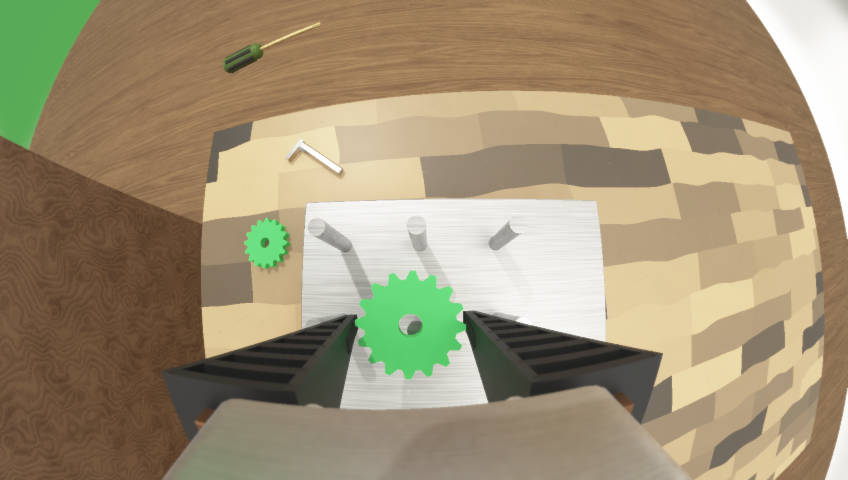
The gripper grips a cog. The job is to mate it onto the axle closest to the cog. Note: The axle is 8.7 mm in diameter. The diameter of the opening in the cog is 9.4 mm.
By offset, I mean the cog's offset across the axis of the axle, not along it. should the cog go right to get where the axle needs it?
yes
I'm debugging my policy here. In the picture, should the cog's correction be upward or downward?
Downward
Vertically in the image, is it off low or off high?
High
